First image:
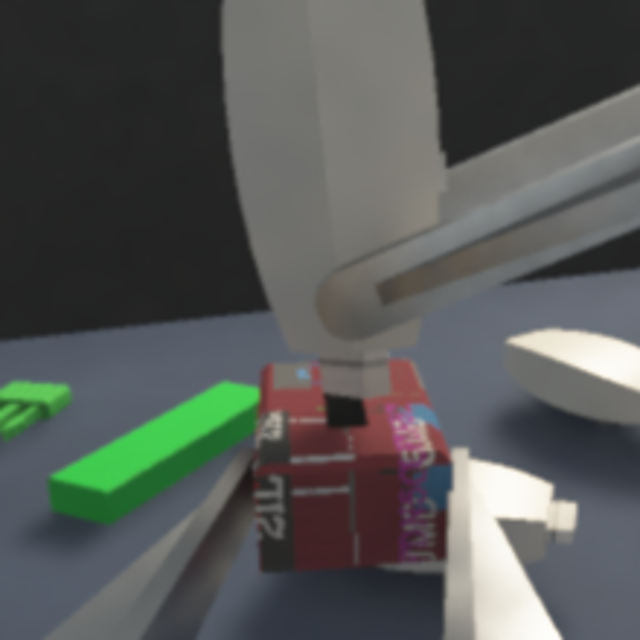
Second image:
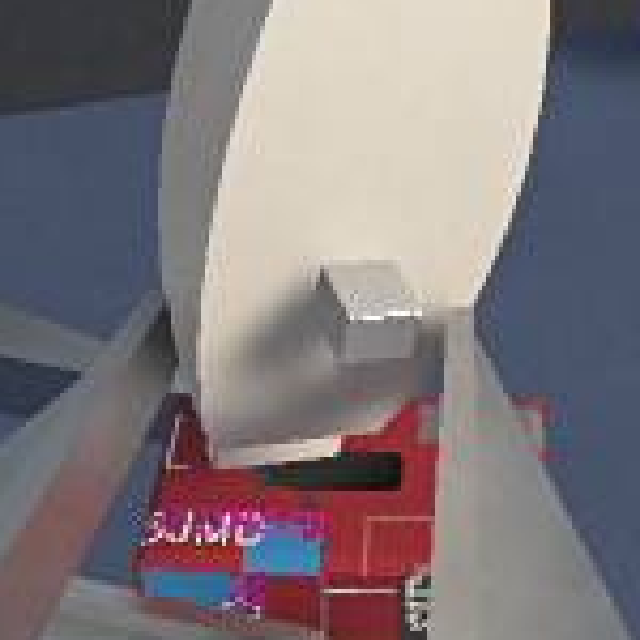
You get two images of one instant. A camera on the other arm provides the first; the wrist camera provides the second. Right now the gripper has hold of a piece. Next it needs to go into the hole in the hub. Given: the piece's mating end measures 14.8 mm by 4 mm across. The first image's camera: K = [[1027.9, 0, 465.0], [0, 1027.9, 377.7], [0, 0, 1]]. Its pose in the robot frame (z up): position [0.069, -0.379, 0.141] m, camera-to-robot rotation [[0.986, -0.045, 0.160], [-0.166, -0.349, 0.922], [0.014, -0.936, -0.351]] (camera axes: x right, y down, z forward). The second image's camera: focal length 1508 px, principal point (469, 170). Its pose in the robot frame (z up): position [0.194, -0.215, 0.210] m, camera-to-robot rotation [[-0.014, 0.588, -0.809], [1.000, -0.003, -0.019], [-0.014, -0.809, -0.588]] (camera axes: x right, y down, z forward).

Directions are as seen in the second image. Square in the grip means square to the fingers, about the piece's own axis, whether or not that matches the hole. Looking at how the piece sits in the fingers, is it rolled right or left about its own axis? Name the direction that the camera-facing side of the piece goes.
Right

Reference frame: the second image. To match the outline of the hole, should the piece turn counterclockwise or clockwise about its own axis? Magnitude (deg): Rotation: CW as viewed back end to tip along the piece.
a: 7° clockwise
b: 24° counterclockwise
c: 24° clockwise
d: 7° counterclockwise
c

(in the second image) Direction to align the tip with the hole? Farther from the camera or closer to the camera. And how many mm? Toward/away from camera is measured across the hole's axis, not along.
Farther, 0.4 mm

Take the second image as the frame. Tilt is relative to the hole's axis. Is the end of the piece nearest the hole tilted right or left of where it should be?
left

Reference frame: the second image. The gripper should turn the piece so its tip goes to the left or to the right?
So the tip goes to the right.

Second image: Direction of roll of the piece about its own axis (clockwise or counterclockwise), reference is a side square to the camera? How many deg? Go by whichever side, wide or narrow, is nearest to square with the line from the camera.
Counterclockwise, 27°

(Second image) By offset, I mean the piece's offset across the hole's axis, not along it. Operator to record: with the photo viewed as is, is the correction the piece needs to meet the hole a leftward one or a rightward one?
Rightward

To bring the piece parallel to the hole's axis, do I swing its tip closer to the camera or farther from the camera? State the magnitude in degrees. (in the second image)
Farther, 2°
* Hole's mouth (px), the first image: (345, 407)
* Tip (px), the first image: (356, 393)
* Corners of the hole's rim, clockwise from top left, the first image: (322, 390), (361, 388), (369, 427), (327, 429)
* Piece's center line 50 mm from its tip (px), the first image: (318, 36)
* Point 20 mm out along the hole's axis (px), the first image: (341, 278)
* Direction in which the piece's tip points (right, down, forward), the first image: [0.09, 0.99, 0.12]
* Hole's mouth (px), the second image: (329, 470)
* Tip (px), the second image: (271, 450)
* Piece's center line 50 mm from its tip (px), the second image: (363, 66)
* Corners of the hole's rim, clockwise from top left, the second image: (258, 448), (404, 451), (402, 492), (251, 488)
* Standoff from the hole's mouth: 4.4 mm
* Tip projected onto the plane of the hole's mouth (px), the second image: (274, 477)
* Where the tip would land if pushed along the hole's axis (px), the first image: (356, 422)

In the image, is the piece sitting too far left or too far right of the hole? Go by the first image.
Right
